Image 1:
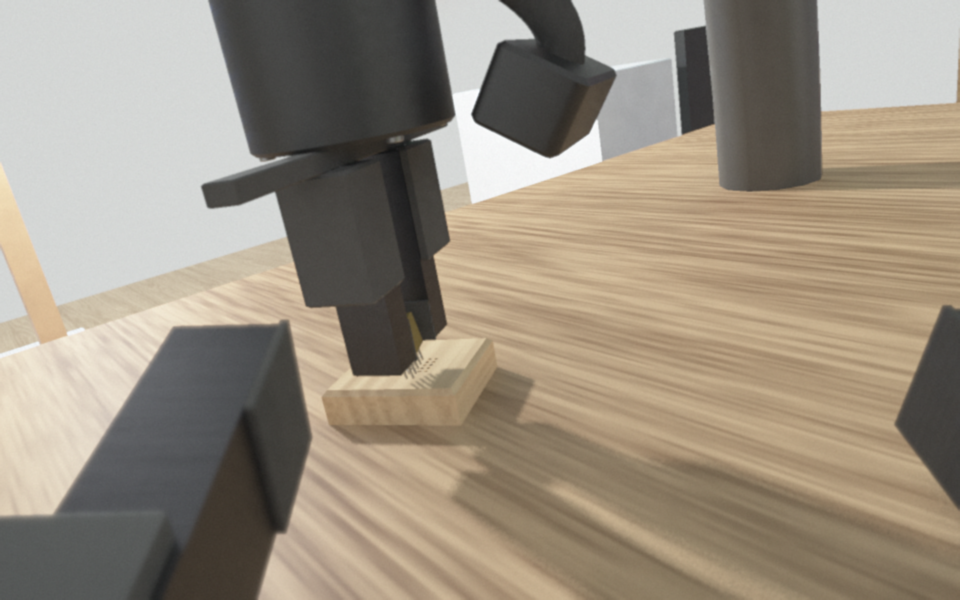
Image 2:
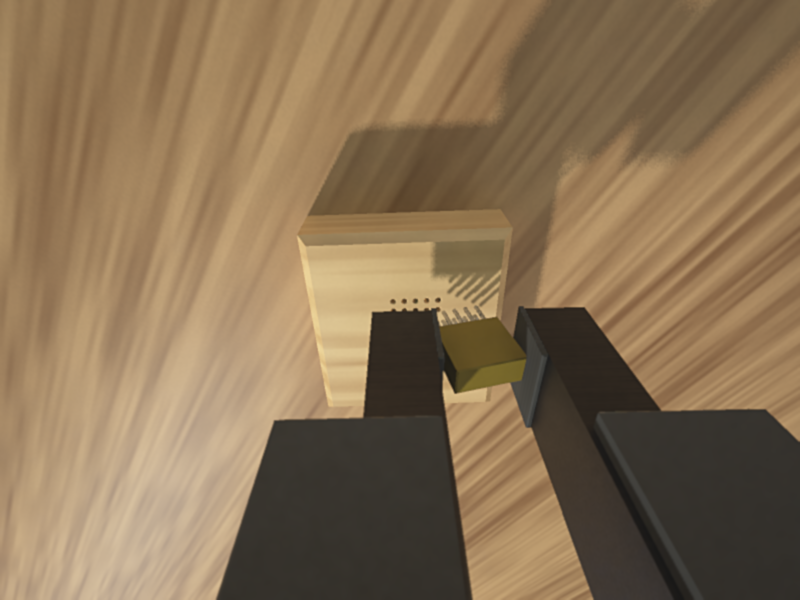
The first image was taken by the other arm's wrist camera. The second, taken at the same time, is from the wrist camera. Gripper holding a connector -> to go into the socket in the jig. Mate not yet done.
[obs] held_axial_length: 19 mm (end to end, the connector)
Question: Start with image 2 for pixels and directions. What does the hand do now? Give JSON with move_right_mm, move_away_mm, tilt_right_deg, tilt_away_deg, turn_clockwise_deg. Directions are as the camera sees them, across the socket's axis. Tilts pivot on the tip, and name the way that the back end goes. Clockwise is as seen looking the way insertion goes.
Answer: {"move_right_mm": -8.1, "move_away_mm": -2.3, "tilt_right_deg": -13, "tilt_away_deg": -5, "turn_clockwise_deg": -1}
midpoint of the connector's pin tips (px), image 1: (415, 368)
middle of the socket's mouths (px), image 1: (427, 364)
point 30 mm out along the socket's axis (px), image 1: (411, 287)
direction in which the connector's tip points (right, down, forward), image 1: [0.28, 0.82, 0.50]
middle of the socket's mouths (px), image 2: (415, 305)
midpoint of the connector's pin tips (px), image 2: (453, 314)
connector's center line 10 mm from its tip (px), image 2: (471, 343)
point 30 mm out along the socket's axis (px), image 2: (424, 406)
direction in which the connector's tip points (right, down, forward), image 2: [-0.25, -0.55, 0.80]
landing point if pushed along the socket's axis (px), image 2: (452, 308)
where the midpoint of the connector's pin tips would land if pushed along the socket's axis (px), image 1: (416, 375)
